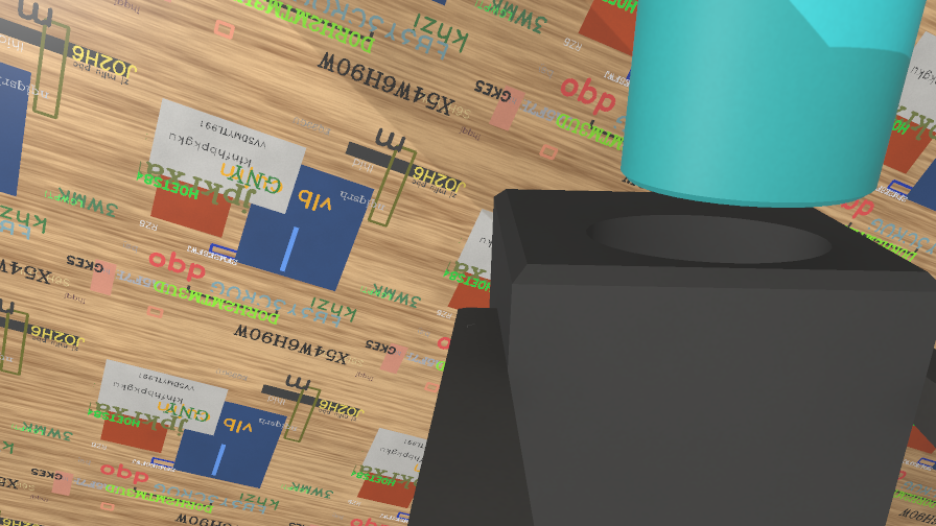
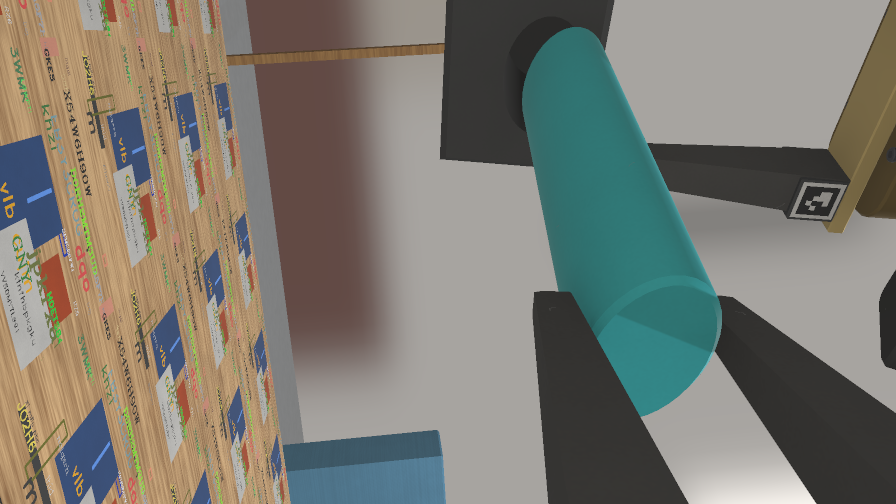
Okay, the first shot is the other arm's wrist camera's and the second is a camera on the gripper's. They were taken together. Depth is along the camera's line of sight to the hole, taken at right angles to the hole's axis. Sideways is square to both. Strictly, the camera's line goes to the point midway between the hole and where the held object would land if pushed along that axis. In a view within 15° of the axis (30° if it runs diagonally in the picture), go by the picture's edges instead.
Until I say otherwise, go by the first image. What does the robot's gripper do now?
Tilt the grasped object's tail end 5.4° further from the camera, pivoting on its tip. Twist it 6.4° anticlockwise, as seen from its tail end. Move the grasped object 4 mm to the left and 4 mm further from the camera. Then guide it straight in.
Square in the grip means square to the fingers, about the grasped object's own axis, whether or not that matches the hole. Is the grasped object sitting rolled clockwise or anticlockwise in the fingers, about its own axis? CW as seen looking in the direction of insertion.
Clockwise
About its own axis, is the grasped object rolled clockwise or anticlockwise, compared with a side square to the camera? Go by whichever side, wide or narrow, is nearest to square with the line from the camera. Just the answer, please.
Anticlockwise
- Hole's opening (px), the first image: (706, 236)
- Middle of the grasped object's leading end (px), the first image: (743, 182)
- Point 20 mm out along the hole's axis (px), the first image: (724, 114)
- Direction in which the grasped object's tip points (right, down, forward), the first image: [-0.01, 0.90, 0.43]
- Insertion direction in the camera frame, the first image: [-0.03, 0.94, 0.34]
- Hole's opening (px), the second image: (544, 79)
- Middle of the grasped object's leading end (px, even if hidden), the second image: (562, 86)
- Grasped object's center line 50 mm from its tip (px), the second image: (590, 175)
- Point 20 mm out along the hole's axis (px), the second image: (546, 107)
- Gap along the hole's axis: 10 mm
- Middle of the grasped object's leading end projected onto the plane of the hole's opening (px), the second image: (561, 72)
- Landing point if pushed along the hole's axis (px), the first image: (733, 246)
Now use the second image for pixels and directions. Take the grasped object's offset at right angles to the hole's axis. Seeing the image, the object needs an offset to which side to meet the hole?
The left
